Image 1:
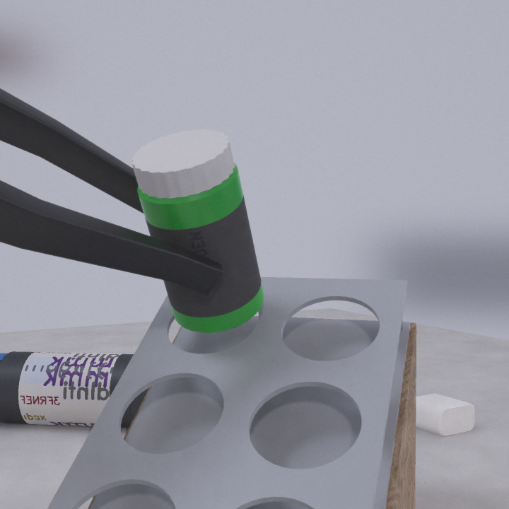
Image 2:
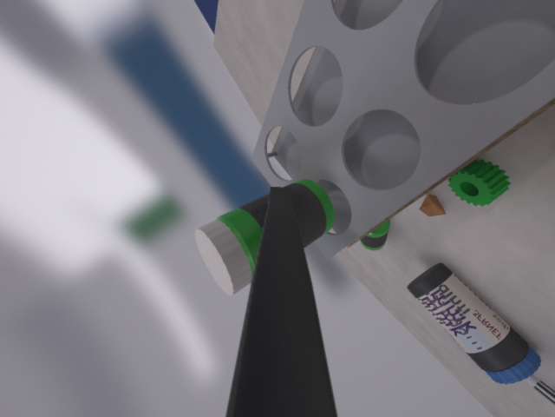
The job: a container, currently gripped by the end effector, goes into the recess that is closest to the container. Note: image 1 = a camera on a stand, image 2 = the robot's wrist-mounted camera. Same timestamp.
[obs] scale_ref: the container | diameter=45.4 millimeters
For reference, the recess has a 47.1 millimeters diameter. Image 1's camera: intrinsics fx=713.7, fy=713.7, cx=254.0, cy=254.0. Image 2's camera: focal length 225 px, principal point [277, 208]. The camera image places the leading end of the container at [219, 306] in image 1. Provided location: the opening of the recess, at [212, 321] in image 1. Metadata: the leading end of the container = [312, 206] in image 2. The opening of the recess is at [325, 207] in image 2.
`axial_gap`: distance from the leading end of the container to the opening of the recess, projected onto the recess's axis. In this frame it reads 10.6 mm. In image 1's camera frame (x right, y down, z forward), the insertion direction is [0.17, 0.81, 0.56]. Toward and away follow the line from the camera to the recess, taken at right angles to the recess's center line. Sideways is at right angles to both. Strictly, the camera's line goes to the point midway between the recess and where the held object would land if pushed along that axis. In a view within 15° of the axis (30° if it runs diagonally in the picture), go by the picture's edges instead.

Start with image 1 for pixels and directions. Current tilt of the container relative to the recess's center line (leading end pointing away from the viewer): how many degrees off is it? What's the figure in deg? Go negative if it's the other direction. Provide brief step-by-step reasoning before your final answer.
If it were straight, the container would be seen about 53° from end-on
It's seen about 55° from end-on
Its tail end leans 55 - 53 = 2° away from the viewer, so its leading end points toward the viewer
=> -2
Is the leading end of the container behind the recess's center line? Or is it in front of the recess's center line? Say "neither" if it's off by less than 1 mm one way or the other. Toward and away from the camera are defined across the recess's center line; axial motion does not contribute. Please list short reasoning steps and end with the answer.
Image 1: leading end at [219, 306], recess at [212, 321]
Image 2: leading end at [312, 206], recess at [325, 207]
Let g be the gap along the axis, d the offset away from image 1's camera, and s the offset to the right in image 1
s ≈ 5.2 mm
In image 1 it looks 6.3 mm out along the axis: 0.79 g + 0.62 d - 0.01 s = 6.3
In image 2 it looks -6.0 mm across the axis (down is positive): 0.64 d - 0.77 s = -6.0
Solving: g = 10.5 mm, d = -3.1 mm
=> In front
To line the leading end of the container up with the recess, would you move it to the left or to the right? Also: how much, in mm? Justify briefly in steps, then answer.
Leading end at [219, 306], recess at [212, 321]
Gap along the axis ≈ 10.6 mm
Pushed straight in, it lands at [223, 322]
Its miss has a component of 10.3 px to the right
Scale that way ≈ 1.99 px/mm
Offset = 10.3 / 1.99 = 5.2 mm
=> 5.2 mm left
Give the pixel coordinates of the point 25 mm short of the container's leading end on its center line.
[209, 264]
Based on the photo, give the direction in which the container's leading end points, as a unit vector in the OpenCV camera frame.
[0.17, 0.84, 0.52]
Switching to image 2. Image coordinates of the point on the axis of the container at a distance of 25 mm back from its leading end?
[288, 219]
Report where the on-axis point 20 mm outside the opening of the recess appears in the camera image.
[308, 217]
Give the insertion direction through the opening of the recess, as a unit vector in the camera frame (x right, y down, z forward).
[0.75, -0.35, 0.56]
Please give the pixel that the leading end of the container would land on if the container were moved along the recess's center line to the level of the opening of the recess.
[320, 201]
